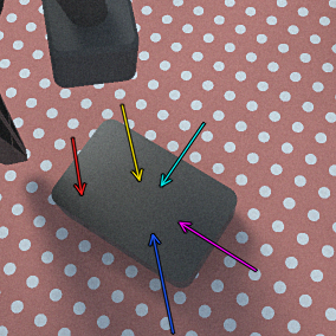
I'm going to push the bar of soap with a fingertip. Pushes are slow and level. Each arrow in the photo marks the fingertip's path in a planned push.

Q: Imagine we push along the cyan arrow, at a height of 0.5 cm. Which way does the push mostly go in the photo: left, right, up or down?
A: down

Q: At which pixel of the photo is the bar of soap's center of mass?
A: (145, 202)

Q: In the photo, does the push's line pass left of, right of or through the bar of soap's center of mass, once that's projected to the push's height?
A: Through it

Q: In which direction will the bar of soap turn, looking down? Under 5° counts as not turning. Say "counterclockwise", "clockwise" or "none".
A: none
